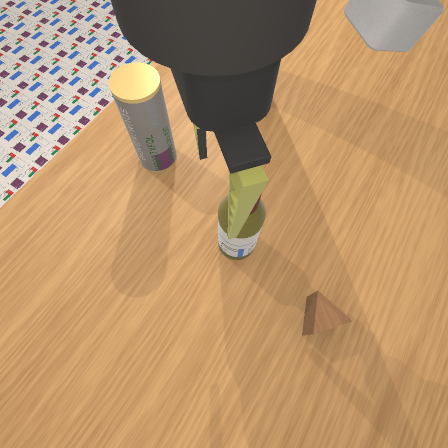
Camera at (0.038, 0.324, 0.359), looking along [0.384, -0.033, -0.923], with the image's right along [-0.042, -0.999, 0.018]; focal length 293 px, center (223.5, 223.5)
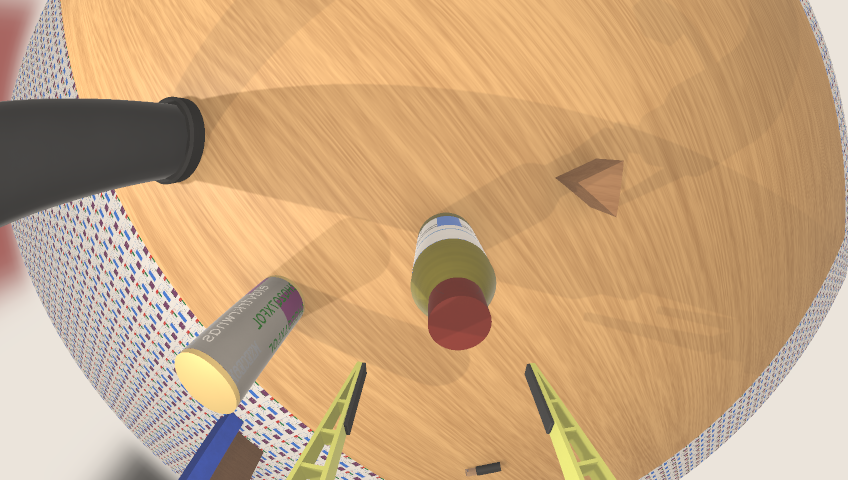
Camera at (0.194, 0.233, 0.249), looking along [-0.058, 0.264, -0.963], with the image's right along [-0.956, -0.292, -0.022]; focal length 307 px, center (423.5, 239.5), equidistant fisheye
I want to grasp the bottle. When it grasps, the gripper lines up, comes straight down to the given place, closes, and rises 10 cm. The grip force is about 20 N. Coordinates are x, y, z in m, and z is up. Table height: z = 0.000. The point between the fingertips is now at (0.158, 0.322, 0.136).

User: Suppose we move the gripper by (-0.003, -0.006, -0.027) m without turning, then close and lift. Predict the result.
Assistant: The fingers miss it, and close on air.
